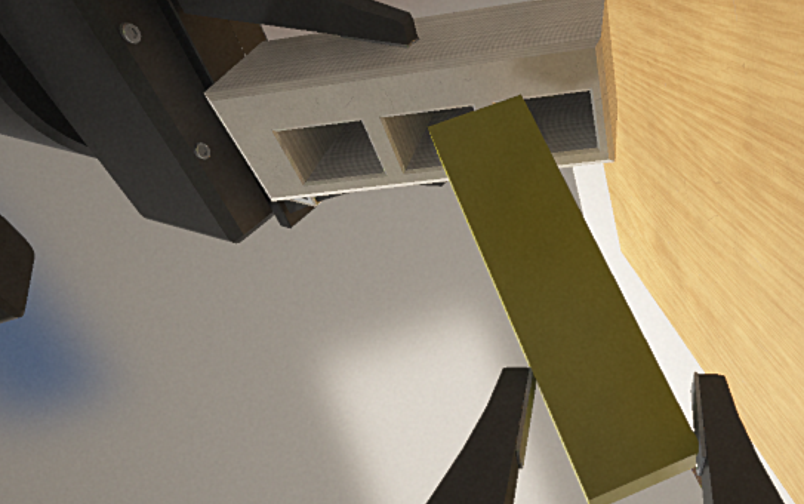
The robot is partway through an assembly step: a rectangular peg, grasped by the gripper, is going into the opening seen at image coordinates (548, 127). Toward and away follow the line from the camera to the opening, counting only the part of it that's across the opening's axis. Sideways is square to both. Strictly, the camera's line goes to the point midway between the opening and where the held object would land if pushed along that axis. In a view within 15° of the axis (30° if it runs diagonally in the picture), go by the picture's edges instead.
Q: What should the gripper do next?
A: Swing the rectangular peg's tail end 30.8° left and 8.1° to the near side, pivoting on its leading end. Twist it 2.0° counterclockwise, as seen from its tail end. Move the rectangular peg 1.56 cm right. Then push it straight in.
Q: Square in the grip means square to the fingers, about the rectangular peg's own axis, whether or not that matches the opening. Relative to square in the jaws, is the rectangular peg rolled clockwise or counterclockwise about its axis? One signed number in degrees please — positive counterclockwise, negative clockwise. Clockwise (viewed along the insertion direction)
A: +1.5
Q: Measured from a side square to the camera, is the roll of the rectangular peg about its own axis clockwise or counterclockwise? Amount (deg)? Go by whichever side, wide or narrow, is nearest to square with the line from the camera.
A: 7.6° clockwise
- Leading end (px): [481, 132]
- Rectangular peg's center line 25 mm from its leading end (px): [517, 209]
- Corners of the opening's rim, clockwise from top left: [495, 103], [589, 91], [597, 148], [510, 159]
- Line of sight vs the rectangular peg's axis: 43.3°
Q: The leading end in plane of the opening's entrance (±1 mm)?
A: No
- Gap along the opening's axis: 1.68 cm
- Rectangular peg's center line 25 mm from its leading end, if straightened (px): [462, 185]
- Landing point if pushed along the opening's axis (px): [491, 103]
